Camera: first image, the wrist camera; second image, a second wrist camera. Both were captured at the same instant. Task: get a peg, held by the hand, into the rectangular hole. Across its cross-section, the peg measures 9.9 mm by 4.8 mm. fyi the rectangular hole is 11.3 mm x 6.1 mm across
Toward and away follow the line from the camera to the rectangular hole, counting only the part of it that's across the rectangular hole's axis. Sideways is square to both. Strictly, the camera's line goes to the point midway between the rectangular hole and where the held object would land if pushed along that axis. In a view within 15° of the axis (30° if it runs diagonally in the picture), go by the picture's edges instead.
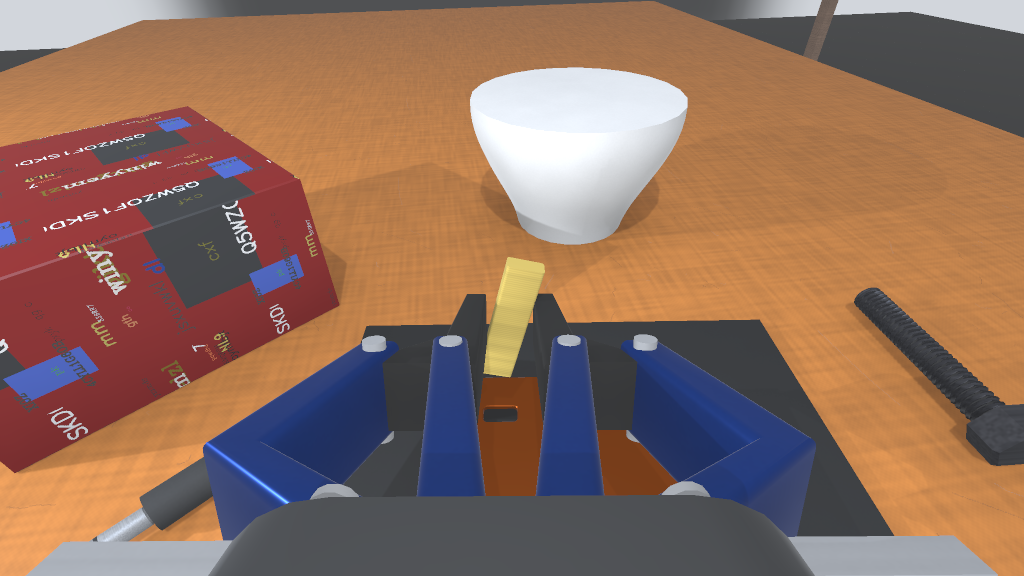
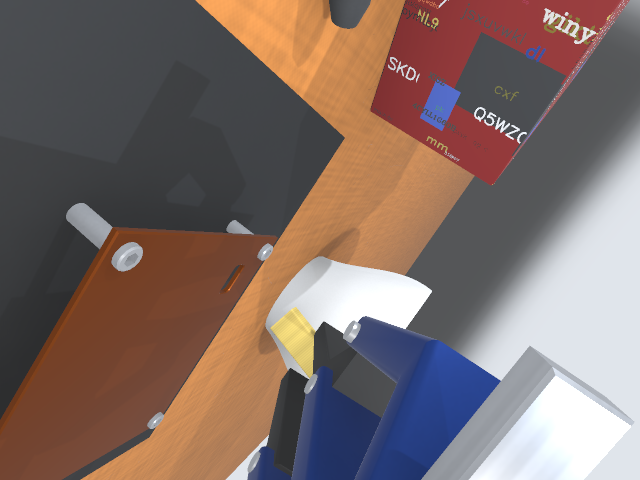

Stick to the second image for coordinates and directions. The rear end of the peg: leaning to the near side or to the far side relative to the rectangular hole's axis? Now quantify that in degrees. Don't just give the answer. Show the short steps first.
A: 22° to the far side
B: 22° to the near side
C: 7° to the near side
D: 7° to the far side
If it were straight, the peg would be seen about 78° from end-on
It's seen about 85° from end-on
Its rear end leans 85 - 78 = 7° to the far side, so its tip points to the near side
So: D

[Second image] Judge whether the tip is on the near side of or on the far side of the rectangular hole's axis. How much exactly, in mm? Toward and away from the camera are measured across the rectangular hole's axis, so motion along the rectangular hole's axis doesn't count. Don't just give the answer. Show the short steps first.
The second image: tip at (283, 317), rectangular hole at (232, 279)
The first image: tip at (495, 369), rectangular hole at (500, 413)
Let g be the gap along the axis, d the offset away from the second image's camera, and s the offset downward in the second image
s ≈ -0.9 mm
In the second image it looks 20.0 mm out along the axis: 0.94 g + 0.35 d = 20.0
In the first image it looks 12.9 mm out along the axis: 0.6 g + 0.73 d - 0.32 s = 12.9
Solving: g = 21.4 mm, d = -0.3 mm
So: 0.3 mm to the near side

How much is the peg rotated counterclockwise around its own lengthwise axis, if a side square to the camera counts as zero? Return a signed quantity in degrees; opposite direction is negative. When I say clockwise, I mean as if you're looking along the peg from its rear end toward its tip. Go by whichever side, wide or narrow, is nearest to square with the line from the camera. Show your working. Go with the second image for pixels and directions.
Across its tip, its midline runs from (272, 327) to (294, 307)
Square to the camera, that would run from (270, 327) to (295, 307)
So it's rolled about 22° counterclockwise
So: 22

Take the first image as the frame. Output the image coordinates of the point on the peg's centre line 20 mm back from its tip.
(509, 319)

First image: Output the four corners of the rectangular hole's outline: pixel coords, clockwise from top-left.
(483, 406), (517, 405), (517, 420), (483, 421)

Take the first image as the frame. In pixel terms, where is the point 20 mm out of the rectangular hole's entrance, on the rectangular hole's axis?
(498, 372)

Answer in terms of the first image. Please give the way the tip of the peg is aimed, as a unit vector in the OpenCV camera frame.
[-0.23, 0.79, 0.56]

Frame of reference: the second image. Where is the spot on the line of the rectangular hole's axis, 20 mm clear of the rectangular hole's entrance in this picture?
(277, 316)

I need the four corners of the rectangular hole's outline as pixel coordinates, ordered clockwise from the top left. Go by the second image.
(236, 265), (245, 265), (227, 292), (218, 294)

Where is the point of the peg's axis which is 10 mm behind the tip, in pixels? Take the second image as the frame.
(303, 342)

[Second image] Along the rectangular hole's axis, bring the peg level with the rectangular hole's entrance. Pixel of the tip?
(233, 277)

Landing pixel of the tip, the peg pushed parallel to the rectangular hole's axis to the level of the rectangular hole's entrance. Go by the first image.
(497, 413)
